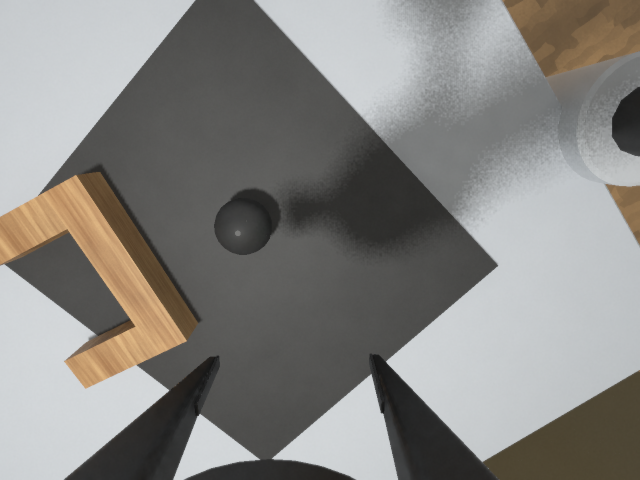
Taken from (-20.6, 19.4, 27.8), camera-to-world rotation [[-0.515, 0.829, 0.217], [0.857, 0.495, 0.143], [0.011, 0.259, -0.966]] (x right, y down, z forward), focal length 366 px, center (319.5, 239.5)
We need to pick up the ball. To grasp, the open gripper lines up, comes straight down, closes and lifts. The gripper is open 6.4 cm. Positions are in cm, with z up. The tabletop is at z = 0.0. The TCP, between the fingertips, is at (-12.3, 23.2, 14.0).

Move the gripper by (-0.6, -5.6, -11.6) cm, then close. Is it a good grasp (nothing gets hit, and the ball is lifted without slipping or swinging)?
Yes.

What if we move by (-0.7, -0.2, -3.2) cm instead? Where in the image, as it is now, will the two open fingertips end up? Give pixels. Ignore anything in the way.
(237, 311) and (363, 310)

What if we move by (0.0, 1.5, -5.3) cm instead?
(267, 319) and (378, 317)
